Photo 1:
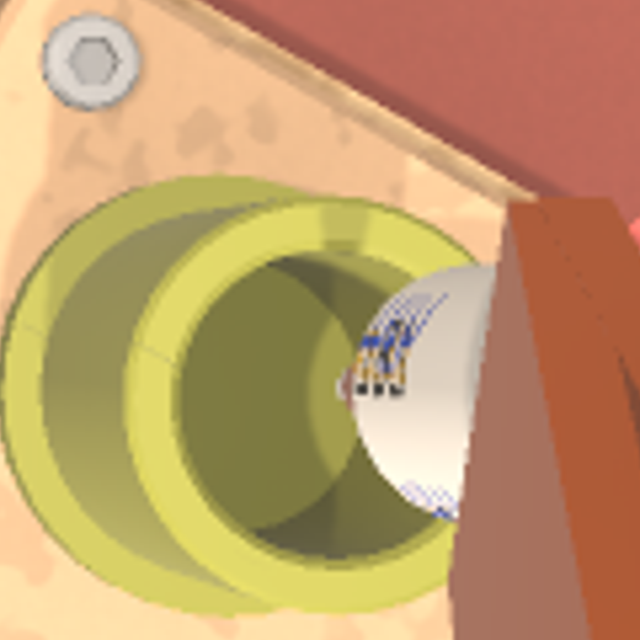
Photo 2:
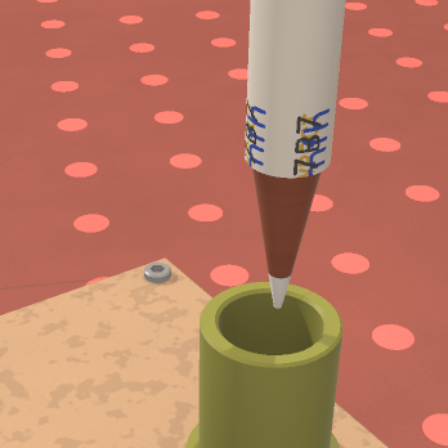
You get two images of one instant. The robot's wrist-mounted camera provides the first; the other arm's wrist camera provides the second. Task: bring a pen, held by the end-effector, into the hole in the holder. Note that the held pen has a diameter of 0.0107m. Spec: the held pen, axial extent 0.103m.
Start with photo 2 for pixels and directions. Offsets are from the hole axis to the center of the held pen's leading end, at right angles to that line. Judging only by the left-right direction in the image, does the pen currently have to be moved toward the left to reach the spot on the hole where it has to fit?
Yes
